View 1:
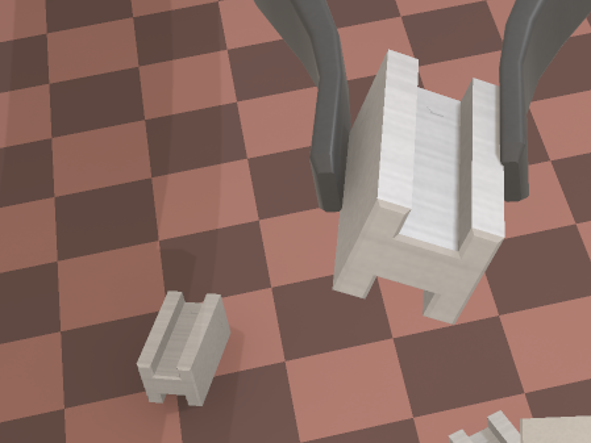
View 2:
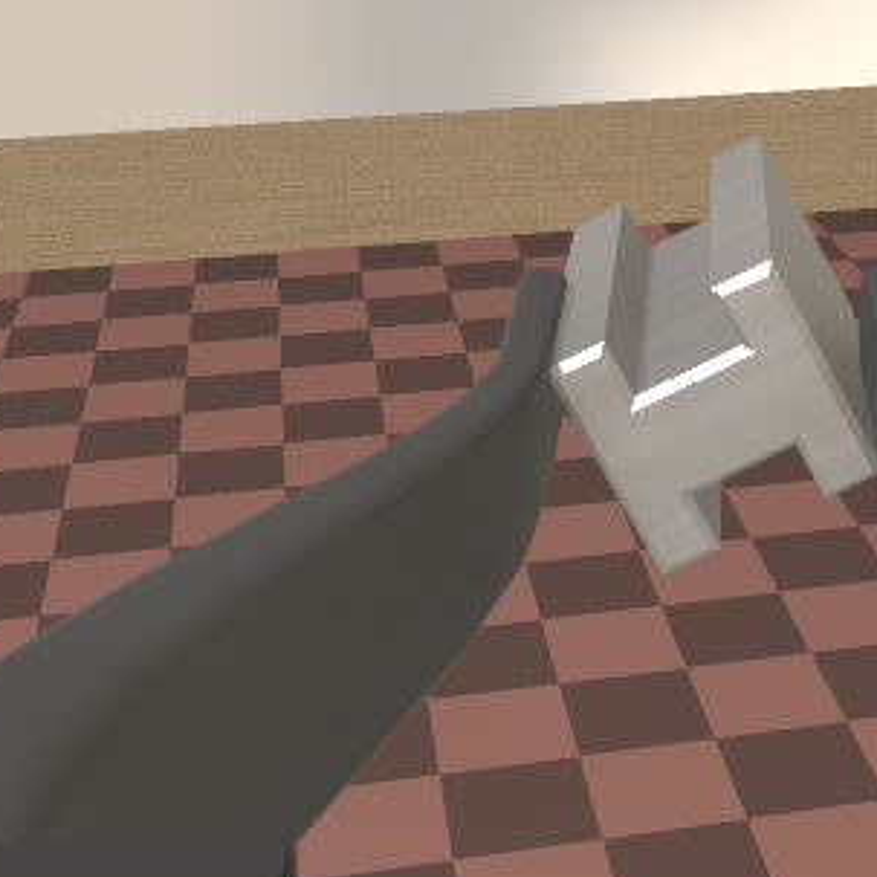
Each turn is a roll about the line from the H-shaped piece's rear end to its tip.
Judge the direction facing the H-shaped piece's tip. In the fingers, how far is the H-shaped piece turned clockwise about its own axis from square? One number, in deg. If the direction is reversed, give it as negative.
+27.0
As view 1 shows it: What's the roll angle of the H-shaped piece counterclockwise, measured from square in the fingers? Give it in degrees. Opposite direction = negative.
-27.0
